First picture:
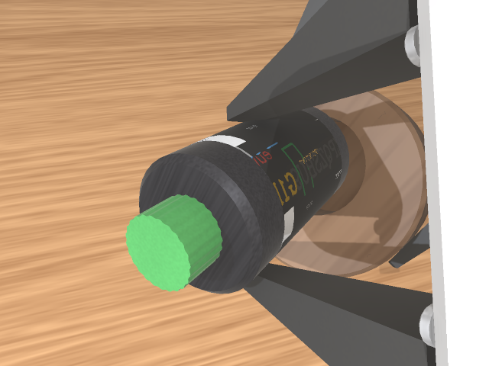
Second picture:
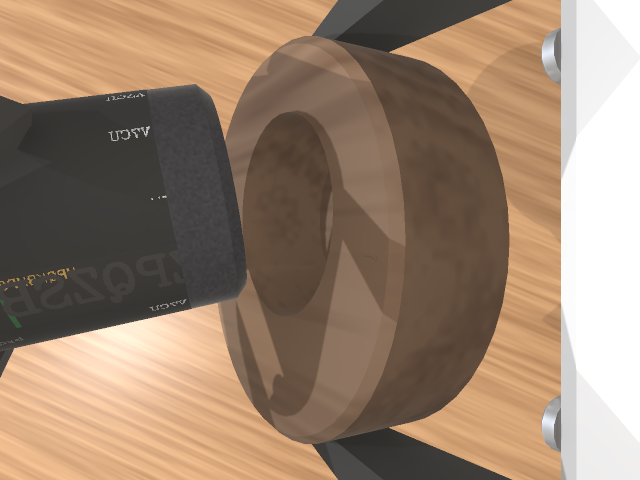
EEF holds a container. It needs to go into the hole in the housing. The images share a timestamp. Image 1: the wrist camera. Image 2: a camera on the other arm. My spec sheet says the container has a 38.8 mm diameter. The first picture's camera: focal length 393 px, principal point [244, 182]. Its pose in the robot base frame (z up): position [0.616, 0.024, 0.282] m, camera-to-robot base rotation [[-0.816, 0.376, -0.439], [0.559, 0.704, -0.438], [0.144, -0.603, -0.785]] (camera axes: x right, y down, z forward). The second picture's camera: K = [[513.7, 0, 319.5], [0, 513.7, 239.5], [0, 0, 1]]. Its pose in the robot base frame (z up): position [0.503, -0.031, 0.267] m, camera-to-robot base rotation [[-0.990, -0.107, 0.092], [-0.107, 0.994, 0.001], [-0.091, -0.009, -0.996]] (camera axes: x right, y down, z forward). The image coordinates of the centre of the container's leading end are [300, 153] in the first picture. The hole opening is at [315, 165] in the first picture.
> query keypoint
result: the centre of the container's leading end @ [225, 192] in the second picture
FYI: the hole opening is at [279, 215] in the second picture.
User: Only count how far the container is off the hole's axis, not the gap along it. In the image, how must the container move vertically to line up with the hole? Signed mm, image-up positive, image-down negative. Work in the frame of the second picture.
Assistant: -3.9 mm
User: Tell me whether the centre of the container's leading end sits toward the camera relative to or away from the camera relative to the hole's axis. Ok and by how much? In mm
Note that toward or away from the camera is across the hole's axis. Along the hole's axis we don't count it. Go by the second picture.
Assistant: 2.3 mm toward
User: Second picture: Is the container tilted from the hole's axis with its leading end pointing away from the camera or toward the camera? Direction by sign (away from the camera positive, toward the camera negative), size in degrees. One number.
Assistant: -15
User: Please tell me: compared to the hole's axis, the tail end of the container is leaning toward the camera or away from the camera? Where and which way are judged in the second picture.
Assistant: away
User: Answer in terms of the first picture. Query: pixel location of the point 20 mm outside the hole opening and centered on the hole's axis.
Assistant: [294, 164]
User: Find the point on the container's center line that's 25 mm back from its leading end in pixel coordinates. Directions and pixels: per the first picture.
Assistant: [269, 175]
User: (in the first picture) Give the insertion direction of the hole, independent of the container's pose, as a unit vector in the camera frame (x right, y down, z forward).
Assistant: [0.53, -0.02, 0.85]
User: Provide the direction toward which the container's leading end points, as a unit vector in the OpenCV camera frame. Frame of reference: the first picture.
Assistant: [0.52, -0.35, 0.78]
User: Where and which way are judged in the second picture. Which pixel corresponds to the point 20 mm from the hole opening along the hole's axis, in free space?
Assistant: [179, 212]
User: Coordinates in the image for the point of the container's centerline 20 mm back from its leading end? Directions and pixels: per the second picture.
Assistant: [111, 211]
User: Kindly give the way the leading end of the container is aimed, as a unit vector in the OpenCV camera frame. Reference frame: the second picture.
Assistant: [0.95, -0.19, 0.24]
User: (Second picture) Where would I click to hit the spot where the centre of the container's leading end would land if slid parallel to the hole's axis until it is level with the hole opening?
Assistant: [285, 195]
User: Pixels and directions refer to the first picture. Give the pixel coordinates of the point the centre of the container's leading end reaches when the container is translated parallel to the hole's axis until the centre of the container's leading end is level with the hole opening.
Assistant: [312, 154]
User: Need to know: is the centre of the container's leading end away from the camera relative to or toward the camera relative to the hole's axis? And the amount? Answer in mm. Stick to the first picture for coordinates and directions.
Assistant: 1.5 mm away
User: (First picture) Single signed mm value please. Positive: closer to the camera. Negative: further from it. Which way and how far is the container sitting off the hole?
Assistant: -1.5
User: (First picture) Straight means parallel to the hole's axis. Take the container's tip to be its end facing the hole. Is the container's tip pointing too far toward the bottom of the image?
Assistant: No
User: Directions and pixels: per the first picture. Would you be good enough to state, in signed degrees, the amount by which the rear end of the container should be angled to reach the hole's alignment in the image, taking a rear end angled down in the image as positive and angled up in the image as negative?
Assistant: -19°
